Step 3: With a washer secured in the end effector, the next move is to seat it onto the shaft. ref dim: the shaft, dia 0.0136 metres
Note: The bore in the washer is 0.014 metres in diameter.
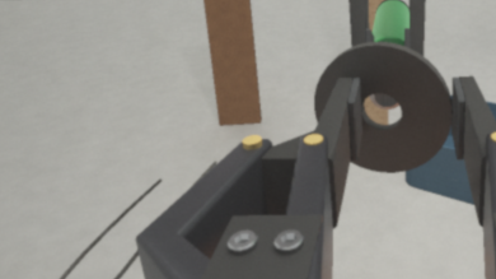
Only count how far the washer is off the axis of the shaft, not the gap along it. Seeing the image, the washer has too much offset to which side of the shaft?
The left

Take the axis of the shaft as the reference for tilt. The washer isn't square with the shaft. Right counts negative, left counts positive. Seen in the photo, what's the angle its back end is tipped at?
10°

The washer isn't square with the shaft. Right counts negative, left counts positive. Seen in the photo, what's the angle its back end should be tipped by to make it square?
-10°

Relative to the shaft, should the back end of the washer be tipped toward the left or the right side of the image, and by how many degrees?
Toward the right side, 10 degrees
